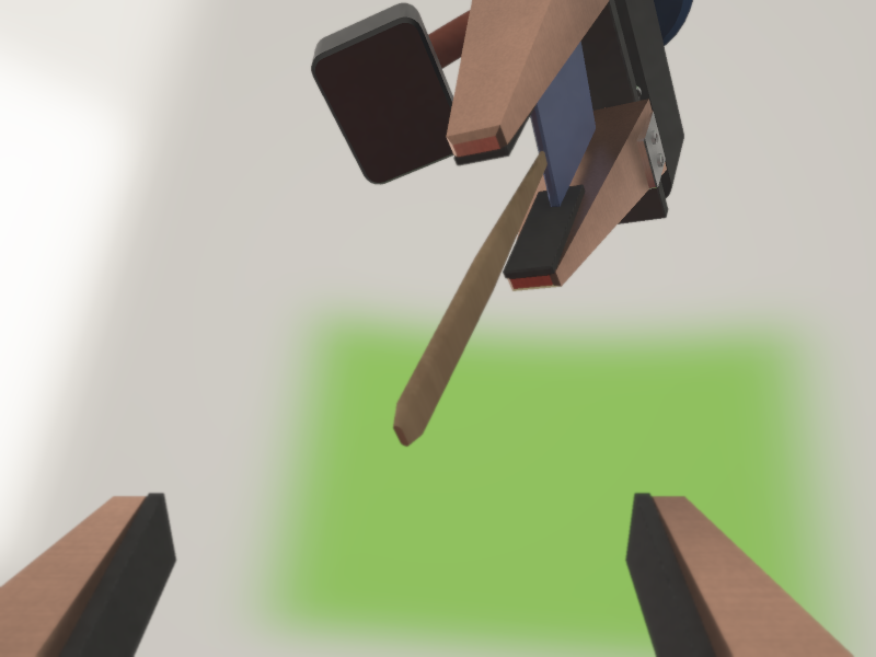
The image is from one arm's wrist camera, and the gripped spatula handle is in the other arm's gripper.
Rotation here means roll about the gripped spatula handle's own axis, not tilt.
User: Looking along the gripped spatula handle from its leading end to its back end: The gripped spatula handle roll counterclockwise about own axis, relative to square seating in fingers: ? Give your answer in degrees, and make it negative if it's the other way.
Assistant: -6.9
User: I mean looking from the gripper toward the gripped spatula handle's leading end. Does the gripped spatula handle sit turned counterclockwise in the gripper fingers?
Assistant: Yes
